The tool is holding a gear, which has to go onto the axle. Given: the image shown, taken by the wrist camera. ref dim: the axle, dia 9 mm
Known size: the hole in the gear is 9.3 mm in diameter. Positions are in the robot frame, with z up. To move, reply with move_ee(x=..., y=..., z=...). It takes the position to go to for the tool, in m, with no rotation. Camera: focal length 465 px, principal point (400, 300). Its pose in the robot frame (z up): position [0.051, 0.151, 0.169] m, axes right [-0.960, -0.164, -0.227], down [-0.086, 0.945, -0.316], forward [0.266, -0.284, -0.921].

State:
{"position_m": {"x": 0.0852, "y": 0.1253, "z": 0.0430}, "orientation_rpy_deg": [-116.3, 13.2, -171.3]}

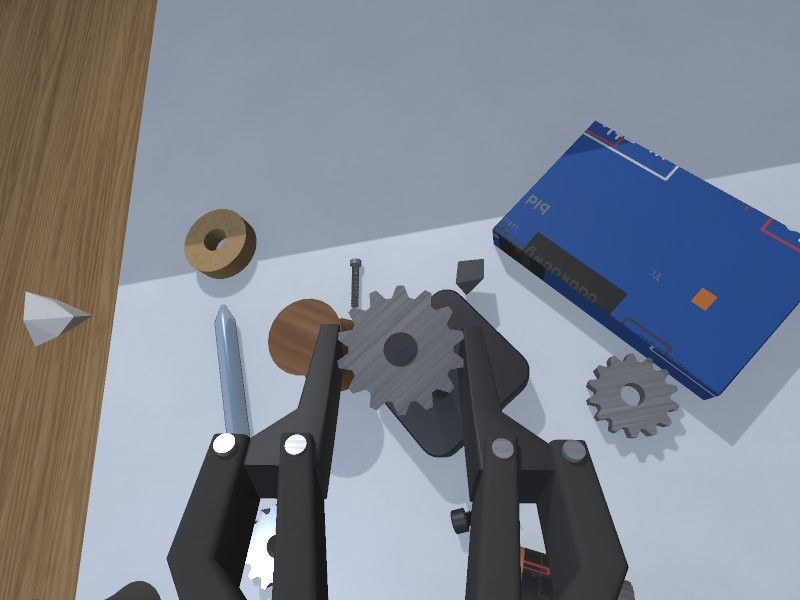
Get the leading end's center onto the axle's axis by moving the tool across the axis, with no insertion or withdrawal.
move_ee(x=0.0851, y=0.1262, z=0.0430)
